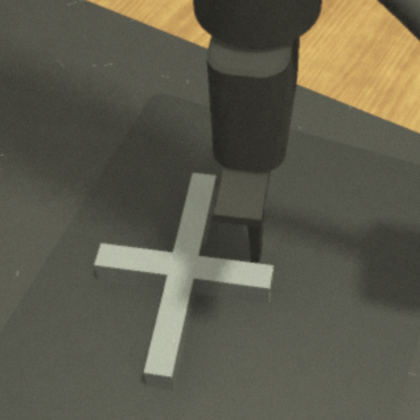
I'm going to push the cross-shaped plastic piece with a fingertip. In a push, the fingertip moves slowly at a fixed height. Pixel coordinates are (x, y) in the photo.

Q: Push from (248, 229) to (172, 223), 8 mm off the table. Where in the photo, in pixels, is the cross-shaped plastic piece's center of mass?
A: (184, 273)

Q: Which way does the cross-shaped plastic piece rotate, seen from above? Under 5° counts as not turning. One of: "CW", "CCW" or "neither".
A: CCW
